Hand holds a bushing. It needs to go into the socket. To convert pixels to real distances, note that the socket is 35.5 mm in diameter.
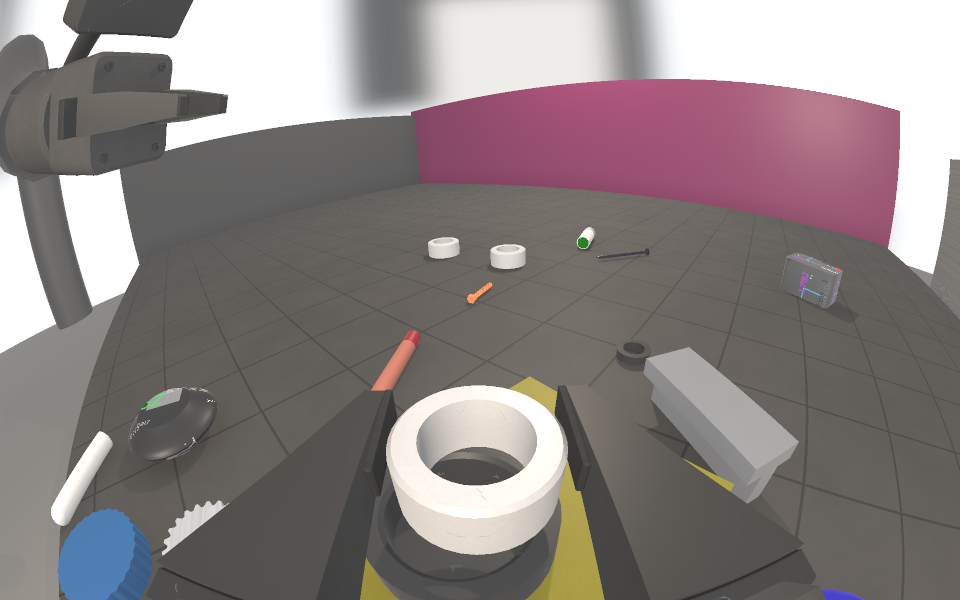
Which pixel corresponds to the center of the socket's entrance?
x=457, y=509
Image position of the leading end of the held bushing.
x=477, y=484
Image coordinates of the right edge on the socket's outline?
x=532, y=497
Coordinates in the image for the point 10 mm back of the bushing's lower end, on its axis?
x=477, y=454
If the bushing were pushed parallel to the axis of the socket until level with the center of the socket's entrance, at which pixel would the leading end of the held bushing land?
x=480, y=508
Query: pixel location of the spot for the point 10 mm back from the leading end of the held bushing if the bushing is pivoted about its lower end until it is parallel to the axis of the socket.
x=474, y=454
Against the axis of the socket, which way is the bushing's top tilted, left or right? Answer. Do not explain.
Right
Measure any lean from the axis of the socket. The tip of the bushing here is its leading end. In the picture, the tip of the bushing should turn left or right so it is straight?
right
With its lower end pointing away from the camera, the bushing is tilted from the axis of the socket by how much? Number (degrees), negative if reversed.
1
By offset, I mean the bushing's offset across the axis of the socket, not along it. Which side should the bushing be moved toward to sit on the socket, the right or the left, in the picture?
left
